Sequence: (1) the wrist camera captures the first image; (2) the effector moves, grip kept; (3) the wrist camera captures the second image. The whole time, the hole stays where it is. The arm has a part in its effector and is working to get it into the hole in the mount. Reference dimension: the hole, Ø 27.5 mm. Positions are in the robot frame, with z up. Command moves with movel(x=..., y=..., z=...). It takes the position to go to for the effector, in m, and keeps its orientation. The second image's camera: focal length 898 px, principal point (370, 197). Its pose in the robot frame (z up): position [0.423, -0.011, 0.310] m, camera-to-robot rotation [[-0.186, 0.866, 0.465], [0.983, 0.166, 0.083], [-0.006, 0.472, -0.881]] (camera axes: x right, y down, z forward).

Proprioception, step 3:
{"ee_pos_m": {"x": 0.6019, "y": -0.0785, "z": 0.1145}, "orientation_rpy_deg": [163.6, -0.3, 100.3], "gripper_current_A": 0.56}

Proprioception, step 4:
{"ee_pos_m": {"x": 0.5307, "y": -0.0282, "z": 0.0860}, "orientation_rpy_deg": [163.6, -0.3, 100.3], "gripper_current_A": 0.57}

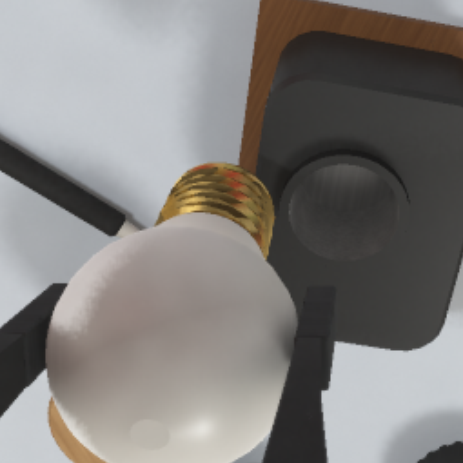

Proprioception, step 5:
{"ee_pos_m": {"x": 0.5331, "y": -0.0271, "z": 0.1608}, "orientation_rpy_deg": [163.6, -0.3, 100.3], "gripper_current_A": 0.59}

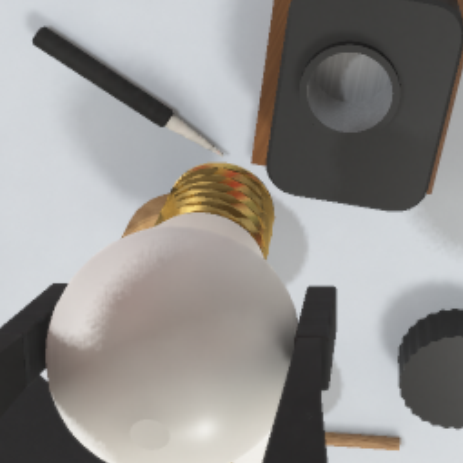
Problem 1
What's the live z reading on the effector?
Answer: 0.1608

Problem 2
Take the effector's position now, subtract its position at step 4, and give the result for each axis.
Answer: {"x": 0.0024, "y": 0.0011, "z": 0.0748}

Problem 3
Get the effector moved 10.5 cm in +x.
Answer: movel(x=0.6381, y=-0.0271, z=0.1608)
